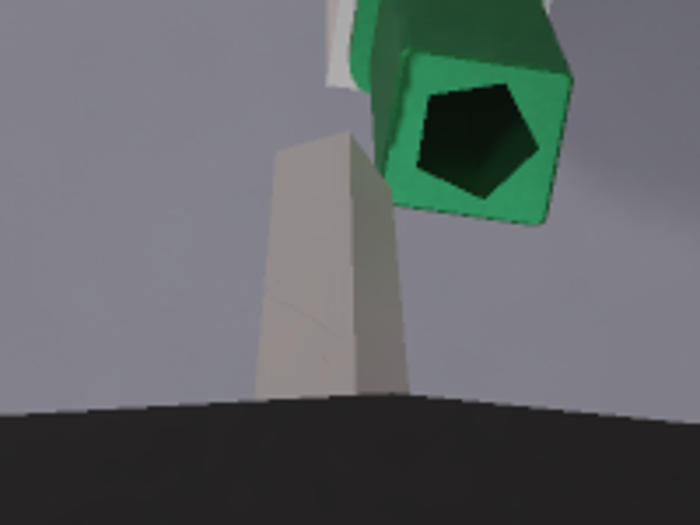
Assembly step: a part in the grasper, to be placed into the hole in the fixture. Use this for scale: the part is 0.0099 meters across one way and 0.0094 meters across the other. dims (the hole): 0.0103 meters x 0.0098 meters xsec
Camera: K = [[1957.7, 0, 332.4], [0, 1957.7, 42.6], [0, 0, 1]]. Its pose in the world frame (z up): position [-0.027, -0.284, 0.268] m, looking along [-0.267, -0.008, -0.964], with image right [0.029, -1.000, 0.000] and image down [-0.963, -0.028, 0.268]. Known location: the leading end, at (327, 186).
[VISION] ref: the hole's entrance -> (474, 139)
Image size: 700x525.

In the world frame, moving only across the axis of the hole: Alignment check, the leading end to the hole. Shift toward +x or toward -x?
+x
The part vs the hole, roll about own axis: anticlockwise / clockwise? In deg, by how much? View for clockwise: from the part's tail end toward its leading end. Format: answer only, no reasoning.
Anticlockwise, 7 degrees
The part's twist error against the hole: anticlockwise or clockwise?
The twist error is anticlockwise.
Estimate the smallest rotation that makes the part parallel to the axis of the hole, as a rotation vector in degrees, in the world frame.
[0, 0, 0]
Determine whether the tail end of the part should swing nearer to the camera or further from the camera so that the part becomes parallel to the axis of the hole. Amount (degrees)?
0 degrees
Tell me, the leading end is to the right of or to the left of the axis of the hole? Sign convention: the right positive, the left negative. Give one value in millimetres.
-12.3
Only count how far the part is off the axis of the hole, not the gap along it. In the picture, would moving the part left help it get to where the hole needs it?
No
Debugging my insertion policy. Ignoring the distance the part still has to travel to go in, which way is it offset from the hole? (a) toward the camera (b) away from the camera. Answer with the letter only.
b
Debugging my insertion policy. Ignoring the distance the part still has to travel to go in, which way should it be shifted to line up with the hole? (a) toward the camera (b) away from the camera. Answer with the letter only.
a
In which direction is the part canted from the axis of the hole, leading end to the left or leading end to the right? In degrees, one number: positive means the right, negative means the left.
0
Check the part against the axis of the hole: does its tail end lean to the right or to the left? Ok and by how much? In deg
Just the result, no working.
0 degrees
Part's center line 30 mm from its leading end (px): (326, 339)
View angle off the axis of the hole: 19 degrees
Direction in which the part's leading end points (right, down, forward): [0.00, -0.27, 0.96]
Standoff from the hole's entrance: 3.5 mm
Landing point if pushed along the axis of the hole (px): (327, 171)
